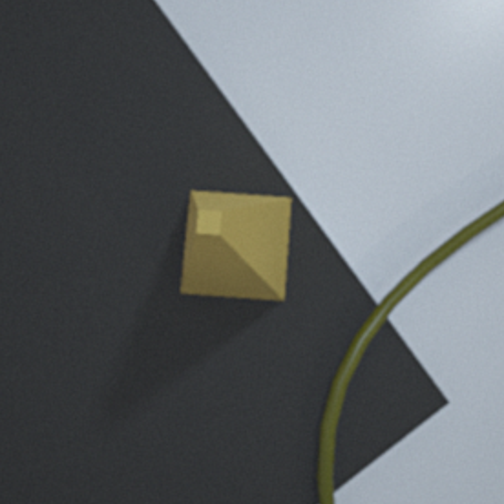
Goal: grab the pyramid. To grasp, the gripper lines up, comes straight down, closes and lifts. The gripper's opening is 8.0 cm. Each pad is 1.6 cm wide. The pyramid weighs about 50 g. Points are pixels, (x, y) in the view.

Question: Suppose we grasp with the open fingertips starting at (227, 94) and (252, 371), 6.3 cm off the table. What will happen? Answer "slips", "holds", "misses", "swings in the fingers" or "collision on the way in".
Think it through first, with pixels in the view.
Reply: Way in: clear.
The fingers overlap it by 2.2 cm from their tips.
Width at the pads: 1.6 cm
Once gripped, the pads press on it about 15° from head-on.
Weight: about 50 g
Center of mass: (231, 240), 0.3 cm horizontally from the middle of where it's gripped
The pads can hold that.
Answer: holds
